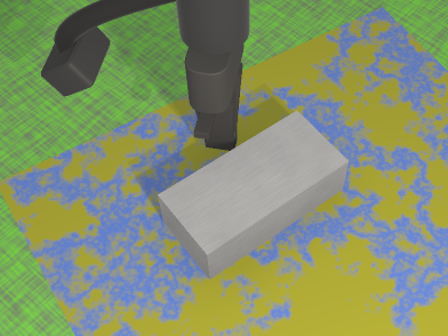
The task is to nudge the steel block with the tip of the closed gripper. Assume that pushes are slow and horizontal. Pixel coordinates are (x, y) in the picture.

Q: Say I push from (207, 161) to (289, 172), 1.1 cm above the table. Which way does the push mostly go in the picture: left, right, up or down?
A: right

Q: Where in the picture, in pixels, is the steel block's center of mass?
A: (254, 192)

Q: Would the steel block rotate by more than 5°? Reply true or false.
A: true
